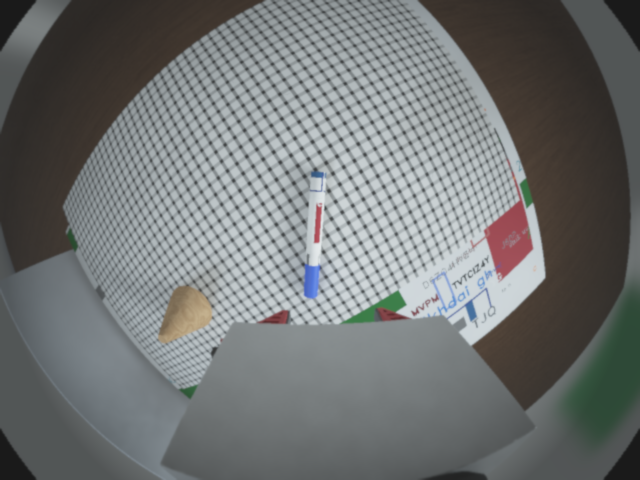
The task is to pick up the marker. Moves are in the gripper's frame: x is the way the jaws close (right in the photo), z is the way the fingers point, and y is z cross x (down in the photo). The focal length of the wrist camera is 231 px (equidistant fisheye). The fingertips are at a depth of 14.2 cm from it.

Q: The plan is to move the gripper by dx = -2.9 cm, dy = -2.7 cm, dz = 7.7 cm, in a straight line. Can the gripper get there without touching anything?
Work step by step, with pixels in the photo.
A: Path of the gripper's tip: [333, 315] to [295, 244]
Height above the table: 12.5 cm to 4.8 cm
Nothing is in the way.
Answer: Yes.
